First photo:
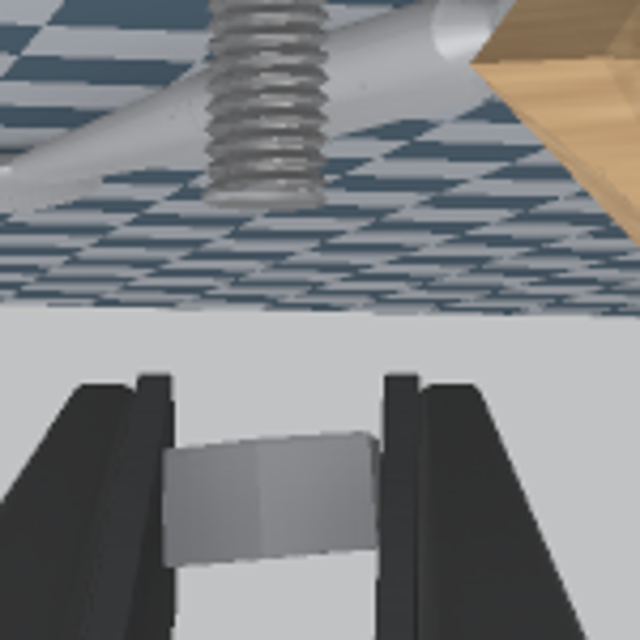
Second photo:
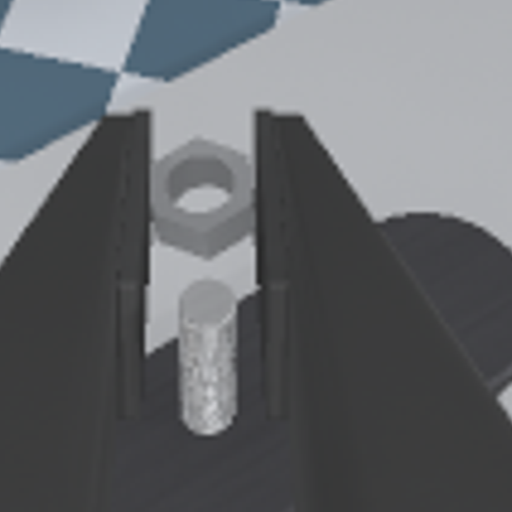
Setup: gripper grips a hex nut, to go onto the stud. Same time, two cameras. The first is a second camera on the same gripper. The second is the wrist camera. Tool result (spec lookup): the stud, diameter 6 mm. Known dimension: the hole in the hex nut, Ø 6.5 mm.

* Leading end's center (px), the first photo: [271, 442]
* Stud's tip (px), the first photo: [265, 204]
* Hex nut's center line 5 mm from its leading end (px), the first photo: [278, 555]
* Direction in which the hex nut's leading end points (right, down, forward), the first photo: [-0.09, -0.94, 0.32]
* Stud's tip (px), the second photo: [207, 302]
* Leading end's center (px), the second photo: [205, 214]
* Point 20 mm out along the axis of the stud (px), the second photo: [208, 187]
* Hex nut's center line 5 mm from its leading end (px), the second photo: [200, 184]
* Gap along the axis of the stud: 10.4 mm
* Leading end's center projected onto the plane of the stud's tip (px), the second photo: [205, 272]
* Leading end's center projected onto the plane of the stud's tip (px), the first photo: [275, 212]
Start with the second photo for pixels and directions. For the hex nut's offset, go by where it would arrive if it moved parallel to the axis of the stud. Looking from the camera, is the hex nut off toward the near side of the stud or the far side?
Far side
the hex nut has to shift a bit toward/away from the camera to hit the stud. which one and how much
toward, 3.6 mm
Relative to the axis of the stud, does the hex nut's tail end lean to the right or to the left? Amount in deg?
Left, 5°
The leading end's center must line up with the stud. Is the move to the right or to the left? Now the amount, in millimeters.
Right, 0.3 mm
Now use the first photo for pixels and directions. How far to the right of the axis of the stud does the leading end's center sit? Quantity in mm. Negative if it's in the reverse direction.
0.5
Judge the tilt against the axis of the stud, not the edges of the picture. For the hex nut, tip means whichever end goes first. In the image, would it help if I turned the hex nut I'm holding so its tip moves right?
Yes
